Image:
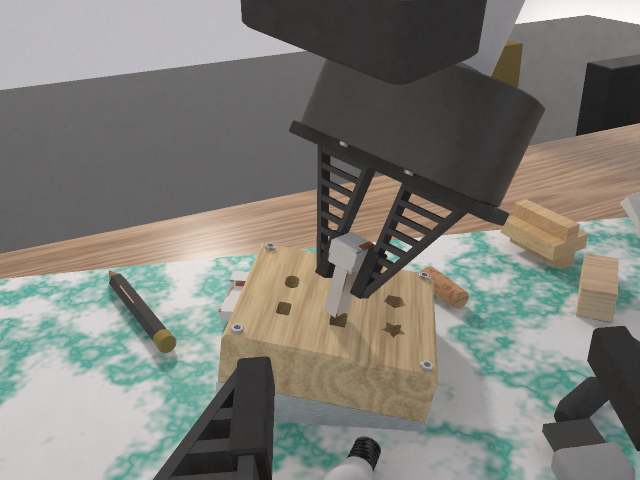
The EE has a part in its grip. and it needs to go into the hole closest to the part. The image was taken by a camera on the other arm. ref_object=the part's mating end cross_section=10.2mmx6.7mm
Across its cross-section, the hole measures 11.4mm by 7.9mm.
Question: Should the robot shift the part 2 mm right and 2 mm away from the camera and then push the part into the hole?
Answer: Not yet. That move goes the wrong way. Swing the part's back end 3° left and 2° towards the camera, pivoting on its leading end. Roll it 33° counterclockwise, as seen from its back end. Shift the part 2 mm right and 2 mm towards the camera. Then guide it straight in.

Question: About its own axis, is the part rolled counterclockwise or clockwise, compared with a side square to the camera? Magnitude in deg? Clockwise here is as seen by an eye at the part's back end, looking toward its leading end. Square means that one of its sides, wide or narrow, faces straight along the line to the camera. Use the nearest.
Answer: clockwise, 31°

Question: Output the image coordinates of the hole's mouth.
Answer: (338, 319)

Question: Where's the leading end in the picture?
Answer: (336, 311)

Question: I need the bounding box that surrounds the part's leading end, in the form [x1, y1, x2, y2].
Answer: [325, 305, 346, 317]

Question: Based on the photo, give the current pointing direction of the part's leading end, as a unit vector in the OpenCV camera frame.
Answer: [-0.20, 0.86, 0.46]

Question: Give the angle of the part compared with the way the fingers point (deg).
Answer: 20°

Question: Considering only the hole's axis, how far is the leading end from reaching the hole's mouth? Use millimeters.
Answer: 3 mm

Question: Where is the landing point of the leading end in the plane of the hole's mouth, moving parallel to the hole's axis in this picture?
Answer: (335, 316)

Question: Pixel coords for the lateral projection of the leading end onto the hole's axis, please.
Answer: (339, 314)

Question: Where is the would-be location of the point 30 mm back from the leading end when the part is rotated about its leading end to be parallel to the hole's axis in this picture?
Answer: (346, 257)
